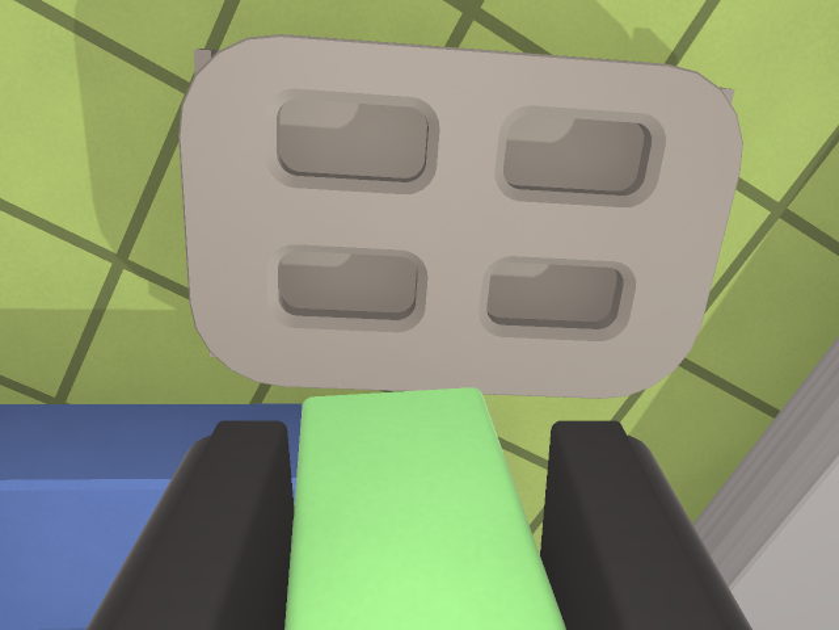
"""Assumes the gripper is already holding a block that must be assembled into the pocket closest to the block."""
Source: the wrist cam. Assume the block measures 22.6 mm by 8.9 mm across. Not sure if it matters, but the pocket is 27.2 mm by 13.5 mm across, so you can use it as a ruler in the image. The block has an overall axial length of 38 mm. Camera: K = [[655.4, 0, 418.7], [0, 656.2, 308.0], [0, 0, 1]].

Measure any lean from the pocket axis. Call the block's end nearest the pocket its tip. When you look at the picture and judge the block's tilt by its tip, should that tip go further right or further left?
The tip should go further right.
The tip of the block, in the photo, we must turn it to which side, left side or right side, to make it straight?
right
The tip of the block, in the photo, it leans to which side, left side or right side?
left
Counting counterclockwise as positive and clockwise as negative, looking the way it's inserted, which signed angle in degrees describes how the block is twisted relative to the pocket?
4°
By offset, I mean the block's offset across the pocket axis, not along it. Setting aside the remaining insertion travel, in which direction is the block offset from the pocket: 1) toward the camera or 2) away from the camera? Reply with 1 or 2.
1
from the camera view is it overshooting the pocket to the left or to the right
to the right
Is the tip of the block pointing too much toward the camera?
Yes
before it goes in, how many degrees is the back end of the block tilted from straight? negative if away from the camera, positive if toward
-4°
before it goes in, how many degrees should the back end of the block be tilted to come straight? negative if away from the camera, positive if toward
+4°
